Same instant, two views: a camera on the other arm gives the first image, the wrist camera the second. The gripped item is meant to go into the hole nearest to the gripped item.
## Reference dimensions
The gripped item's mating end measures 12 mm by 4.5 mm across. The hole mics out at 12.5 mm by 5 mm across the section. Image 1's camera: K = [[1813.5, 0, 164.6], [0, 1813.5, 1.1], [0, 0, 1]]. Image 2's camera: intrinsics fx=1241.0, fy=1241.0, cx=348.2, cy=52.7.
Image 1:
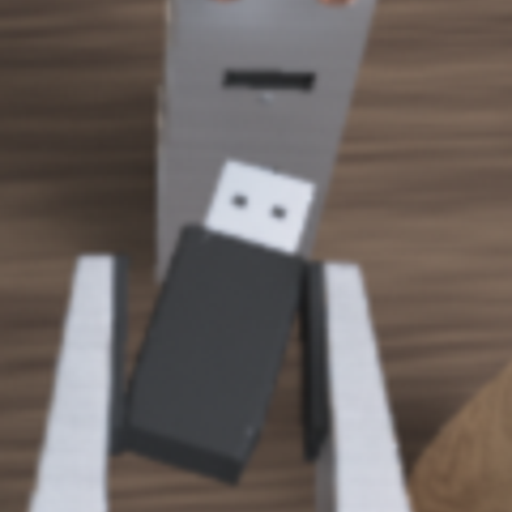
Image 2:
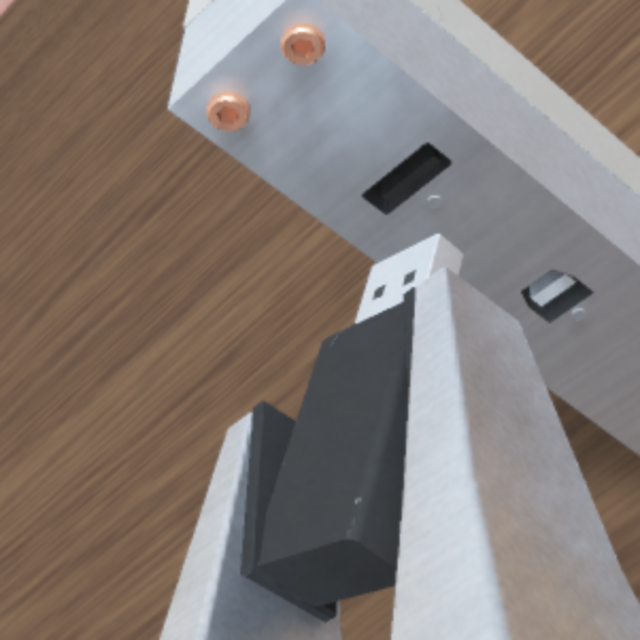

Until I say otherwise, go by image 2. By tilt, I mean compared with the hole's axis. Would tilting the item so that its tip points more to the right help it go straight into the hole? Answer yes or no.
no

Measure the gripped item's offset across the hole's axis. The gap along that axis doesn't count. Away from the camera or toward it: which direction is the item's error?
Away from the camera.

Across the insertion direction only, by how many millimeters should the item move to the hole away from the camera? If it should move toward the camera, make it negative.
-0.9 mm

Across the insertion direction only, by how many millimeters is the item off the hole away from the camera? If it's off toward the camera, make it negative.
+0.9 mm

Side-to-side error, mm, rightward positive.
0.8 mm

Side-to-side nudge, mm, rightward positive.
-0.8 mm

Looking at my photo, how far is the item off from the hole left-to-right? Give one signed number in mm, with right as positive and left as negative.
+0.8 mm

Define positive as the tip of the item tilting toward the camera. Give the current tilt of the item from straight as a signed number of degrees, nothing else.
7.7

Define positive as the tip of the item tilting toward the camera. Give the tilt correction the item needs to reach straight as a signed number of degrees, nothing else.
-7.7
